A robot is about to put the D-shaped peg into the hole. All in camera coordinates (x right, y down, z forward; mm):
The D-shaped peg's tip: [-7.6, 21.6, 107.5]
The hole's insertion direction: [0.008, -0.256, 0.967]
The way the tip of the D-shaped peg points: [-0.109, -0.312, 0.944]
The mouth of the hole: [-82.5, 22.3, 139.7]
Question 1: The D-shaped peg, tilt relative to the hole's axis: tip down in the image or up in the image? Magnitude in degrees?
3 deg up
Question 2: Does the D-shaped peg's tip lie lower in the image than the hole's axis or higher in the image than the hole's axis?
Higher
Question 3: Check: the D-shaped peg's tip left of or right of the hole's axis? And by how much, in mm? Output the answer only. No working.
75.1 mm right
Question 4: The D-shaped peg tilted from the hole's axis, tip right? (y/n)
No
